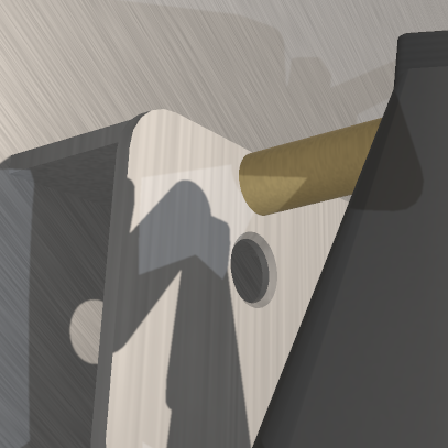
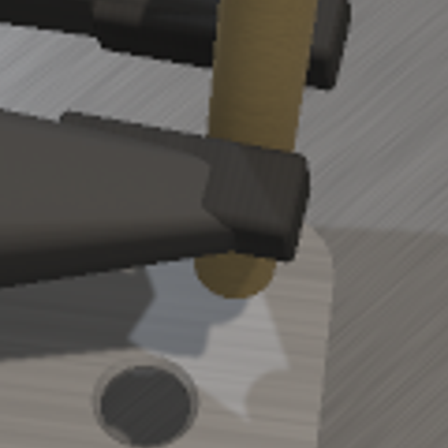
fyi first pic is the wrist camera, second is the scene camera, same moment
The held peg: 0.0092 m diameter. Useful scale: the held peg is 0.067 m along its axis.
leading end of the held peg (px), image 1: (258, 184)
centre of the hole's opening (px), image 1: (254, 269)
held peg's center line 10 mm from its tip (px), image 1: (319, 168)
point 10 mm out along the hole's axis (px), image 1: (309, 258)
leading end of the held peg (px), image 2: (234, 263)
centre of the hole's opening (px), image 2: (145, 401)
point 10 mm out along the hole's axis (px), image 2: (147, 357)
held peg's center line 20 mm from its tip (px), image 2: (247, 165)
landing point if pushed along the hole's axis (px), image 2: (229, 309)
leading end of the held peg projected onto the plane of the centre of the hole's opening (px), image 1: (200, 198)

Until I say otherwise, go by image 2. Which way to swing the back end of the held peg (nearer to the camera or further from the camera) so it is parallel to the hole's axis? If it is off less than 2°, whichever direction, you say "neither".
neither

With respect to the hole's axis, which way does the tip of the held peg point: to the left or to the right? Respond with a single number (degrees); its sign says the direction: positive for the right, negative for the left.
-1

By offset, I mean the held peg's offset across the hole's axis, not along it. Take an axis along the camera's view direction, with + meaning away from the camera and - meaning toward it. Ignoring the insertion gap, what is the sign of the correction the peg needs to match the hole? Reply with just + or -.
-

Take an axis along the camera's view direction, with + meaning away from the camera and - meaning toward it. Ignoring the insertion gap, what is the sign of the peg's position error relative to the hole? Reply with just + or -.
+

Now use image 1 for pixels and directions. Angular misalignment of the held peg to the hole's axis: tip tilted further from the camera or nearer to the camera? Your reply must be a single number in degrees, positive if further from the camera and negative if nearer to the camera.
-1
